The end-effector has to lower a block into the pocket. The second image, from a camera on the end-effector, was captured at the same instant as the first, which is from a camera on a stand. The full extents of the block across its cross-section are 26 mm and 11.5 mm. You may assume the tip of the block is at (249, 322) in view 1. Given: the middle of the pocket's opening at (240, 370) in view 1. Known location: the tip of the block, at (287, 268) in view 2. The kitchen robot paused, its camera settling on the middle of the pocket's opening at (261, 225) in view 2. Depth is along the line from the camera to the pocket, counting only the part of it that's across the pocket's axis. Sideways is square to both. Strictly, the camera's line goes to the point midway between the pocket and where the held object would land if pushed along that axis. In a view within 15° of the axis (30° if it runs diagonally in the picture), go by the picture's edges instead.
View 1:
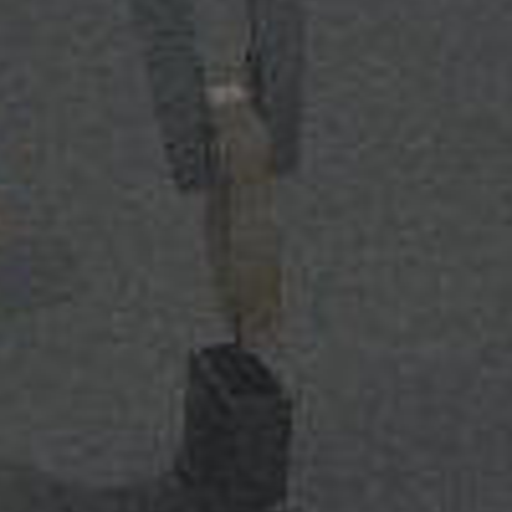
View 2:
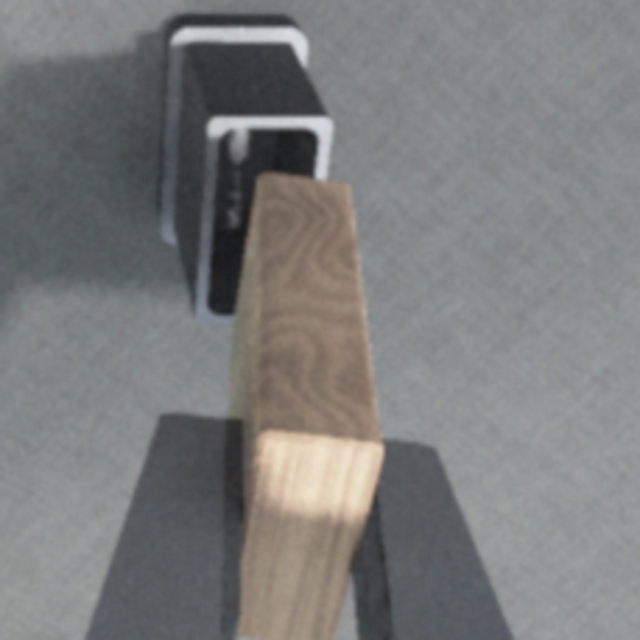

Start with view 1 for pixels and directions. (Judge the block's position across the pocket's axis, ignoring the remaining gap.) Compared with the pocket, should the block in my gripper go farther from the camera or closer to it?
It should go closer to the camera.

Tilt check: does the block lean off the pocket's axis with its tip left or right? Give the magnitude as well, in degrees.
8.3 degrees right

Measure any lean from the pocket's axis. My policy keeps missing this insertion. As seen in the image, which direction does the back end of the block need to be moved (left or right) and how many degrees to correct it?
Right, 8.3 degrees

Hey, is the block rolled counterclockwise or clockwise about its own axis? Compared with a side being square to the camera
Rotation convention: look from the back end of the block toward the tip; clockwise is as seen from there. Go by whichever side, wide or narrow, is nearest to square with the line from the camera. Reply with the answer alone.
counterclockwise

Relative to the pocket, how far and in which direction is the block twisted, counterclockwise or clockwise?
It's twisted 3.8° clockwise.

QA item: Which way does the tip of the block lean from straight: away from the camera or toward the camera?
The tip leans 3.8° away from the camera.

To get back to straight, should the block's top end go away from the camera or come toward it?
Away
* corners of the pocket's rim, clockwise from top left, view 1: (195, 346), (246, 341), (287, 395), (234, 400)
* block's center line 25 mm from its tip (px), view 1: (240, 229)
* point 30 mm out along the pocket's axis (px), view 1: (248, 256)
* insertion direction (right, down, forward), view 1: [-0.04, 0.97, 0.23]
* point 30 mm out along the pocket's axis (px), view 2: (301, 339)
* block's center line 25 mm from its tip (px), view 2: (291, 372)
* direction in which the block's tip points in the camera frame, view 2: [0.06, -0.61, 0.79]
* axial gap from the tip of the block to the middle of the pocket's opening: 0.0124 m
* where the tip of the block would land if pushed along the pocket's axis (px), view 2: (271, 225)
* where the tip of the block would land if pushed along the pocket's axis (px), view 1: (246, 369)
